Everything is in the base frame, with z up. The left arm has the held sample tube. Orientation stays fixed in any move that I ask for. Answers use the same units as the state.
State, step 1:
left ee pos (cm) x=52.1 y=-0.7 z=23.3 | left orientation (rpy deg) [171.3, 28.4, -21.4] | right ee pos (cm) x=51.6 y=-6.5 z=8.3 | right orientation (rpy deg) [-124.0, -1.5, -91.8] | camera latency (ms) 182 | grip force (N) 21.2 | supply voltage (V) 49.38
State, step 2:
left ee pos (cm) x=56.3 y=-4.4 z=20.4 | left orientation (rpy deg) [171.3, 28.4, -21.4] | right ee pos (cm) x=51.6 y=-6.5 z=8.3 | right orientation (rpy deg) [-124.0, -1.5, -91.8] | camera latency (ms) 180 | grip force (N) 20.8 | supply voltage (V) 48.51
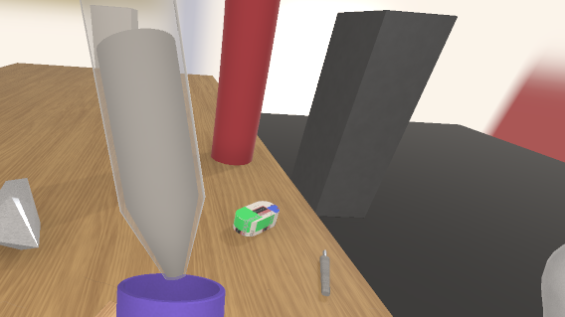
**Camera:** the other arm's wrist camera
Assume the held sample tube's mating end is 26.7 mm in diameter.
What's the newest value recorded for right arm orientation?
[-124.0, -1.5, -91.8]
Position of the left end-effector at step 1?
x=52.1 y=-0.7 z=23.3
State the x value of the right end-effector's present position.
51.6 cm
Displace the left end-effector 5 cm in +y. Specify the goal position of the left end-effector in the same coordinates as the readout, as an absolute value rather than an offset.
x=56.3 y=0.6 z=20.4
